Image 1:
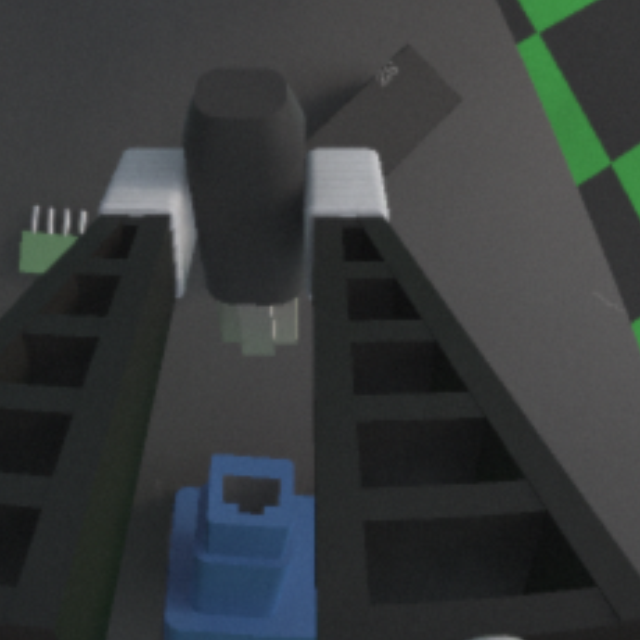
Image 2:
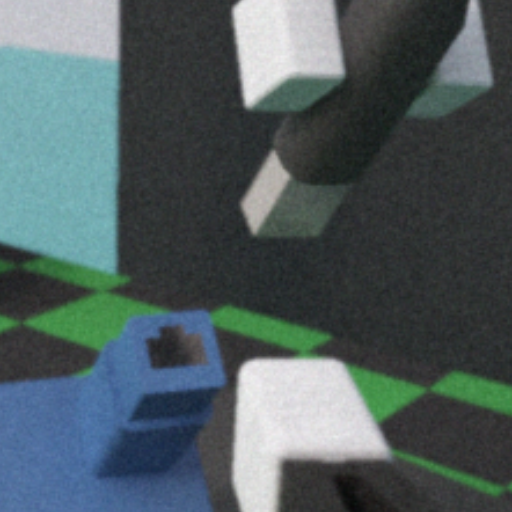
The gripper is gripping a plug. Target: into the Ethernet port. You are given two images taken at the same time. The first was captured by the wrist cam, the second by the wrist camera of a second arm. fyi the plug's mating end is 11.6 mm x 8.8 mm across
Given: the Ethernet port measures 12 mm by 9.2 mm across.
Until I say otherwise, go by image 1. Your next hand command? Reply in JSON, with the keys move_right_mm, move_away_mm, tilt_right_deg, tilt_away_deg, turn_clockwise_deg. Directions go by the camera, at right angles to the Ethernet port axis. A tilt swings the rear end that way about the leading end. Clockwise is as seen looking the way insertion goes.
{"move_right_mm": 3.6, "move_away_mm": 0.1, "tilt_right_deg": 7, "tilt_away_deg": 11, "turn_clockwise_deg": 0}
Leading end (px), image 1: (259, 325)
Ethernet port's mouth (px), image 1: (251, 490)
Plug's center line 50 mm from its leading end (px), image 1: (241, 106)
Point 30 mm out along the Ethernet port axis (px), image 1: (266, 411)
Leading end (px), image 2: (279, 221)
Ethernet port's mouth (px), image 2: (176, 351)
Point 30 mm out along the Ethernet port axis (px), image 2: (217, 285)
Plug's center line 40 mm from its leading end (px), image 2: (392, 39)
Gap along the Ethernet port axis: 53.9 mm
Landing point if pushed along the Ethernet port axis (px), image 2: (194, 350)
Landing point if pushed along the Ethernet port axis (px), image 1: (234, 488)
